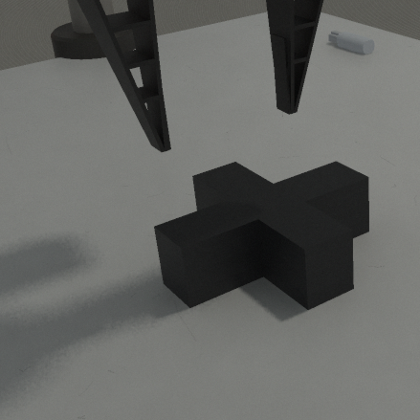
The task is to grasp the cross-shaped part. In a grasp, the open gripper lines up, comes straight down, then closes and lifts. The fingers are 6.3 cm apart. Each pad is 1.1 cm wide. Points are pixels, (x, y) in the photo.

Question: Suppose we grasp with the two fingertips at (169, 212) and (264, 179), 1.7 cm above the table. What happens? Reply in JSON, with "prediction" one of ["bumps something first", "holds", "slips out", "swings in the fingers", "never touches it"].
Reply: {"prediction": "holds"}
